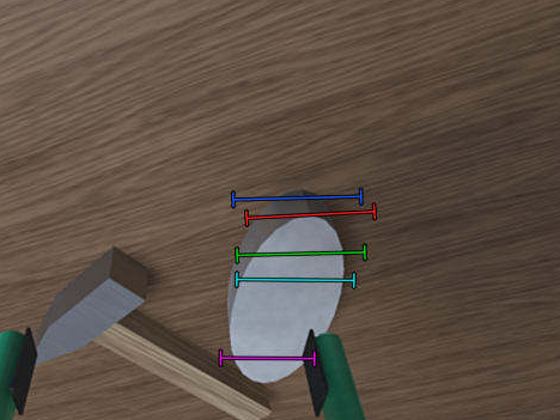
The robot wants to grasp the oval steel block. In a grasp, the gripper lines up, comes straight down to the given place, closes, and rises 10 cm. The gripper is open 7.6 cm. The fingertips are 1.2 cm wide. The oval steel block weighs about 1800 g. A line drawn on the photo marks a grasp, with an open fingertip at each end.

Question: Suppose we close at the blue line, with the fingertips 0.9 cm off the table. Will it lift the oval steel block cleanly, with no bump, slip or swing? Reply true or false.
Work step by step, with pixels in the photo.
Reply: Open fingertips: [233, 199] and [361, 196]
Way in: clear.
The fingers overlap it by 1.7 cm from their tips.
They meet a corner or a slope.
That's too steep for friction to hold.
Answer: false
